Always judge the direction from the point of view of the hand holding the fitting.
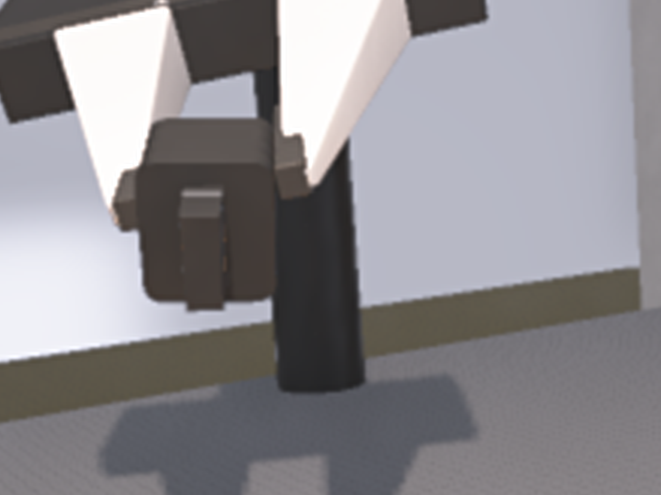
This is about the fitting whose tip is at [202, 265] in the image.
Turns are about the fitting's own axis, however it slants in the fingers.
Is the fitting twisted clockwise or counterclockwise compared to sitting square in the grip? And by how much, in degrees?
counterclockwise, 12.2°
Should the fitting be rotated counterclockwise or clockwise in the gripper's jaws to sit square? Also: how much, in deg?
clockwise, 12.2°
